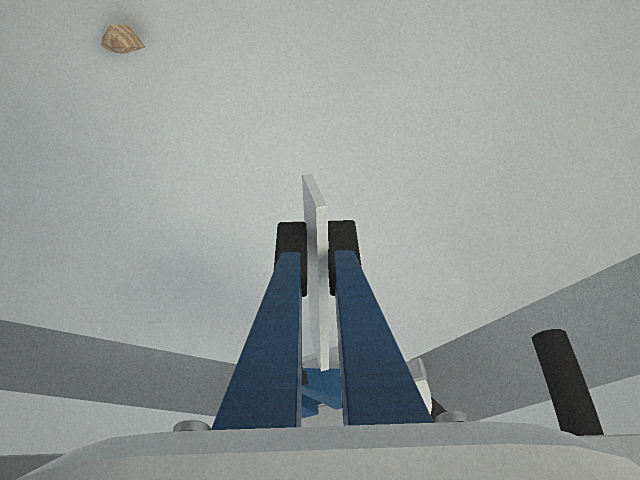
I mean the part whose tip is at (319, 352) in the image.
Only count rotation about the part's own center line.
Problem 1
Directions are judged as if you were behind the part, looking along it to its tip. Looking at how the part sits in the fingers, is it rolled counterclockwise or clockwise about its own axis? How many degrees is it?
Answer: 13° counterclockwise
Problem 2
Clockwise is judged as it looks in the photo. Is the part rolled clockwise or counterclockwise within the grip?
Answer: counterclockwise
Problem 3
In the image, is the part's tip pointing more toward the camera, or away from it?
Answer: away
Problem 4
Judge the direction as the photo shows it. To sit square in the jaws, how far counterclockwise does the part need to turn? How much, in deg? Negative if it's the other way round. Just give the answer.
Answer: -13
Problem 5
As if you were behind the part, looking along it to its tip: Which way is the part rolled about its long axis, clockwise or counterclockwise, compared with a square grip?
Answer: counterclockwise
